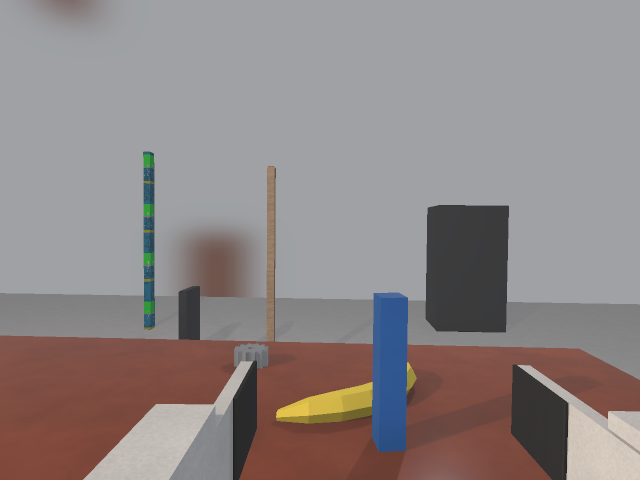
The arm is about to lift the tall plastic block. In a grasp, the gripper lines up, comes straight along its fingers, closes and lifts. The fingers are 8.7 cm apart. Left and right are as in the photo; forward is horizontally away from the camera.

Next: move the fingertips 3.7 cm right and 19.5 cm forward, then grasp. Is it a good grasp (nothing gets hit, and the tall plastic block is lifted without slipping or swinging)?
No.

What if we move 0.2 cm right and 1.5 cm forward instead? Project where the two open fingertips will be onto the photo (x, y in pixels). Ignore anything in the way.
(268, 379) and (499, 383)

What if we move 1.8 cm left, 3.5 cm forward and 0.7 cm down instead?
(225, 378) and (430, 381)

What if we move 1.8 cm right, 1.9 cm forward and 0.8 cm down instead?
(310, 395) and (536, 399)
